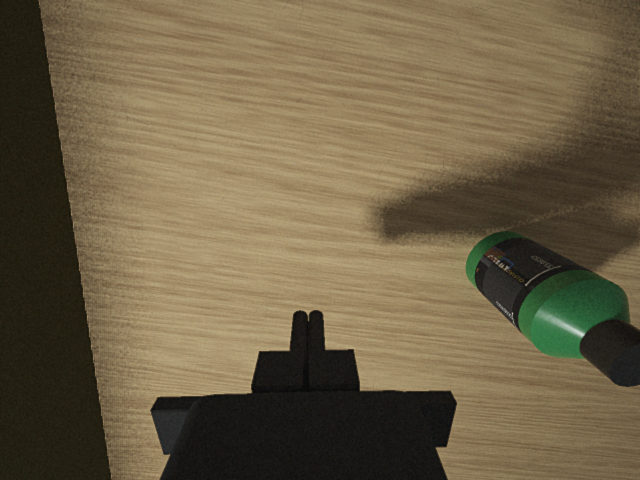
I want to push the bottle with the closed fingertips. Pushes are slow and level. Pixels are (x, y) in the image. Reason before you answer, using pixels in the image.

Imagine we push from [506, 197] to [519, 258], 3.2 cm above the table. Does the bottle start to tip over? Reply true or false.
Center of mass: [539, 292]
The push is 3.2 cm up, and the edge of the base is 2.8 cm past the center of mass.
Tipping takes table friction over about 0.9, and most tables have less.
Answer: false
